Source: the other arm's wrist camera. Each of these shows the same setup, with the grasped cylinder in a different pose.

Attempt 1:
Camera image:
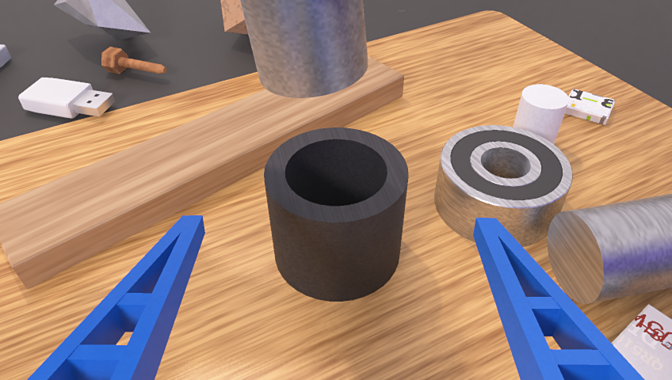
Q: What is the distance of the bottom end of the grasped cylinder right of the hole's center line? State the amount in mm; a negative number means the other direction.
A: -5.1
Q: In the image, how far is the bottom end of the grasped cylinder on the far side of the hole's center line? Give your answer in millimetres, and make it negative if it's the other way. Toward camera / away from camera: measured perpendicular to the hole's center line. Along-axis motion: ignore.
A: 1.5

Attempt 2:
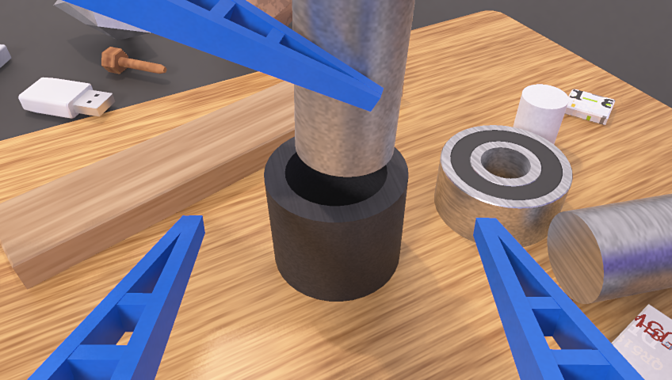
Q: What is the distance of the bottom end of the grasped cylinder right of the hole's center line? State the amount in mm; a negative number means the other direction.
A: 2.4
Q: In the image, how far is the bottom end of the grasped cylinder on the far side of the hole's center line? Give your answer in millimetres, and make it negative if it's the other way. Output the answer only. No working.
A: 0.1

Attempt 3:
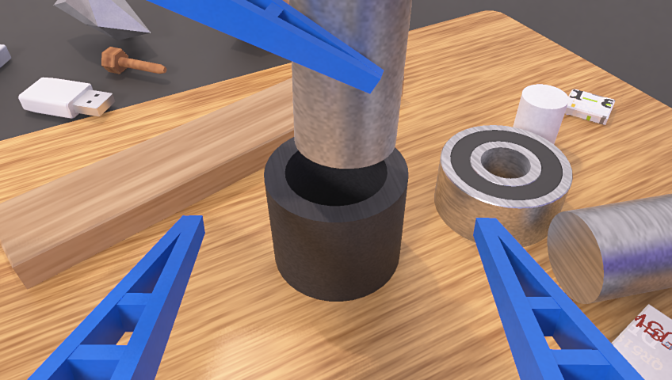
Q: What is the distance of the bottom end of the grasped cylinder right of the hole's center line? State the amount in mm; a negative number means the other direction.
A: 2.5
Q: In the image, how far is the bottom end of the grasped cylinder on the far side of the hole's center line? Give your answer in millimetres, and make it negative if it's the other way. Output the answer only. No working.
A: -1.7

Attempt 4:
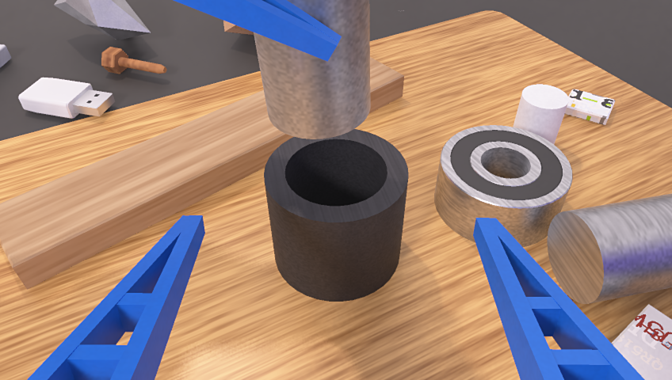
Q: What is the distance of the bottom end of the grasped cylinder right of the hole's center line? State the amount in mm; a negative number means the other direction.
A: -4.1
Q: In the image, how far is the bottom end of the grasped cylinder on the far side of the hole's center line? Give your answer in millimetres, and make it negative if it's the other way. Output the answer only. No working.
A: 2.6
